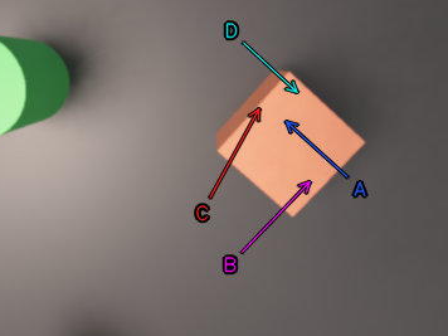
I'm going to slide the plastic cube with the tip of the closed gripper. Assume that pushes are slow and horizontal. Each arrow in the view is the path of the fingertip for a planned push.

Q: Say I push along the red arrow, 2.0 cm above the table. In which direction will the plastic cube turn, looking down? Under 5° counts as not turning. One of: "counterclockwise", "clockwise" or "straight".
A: clockwise
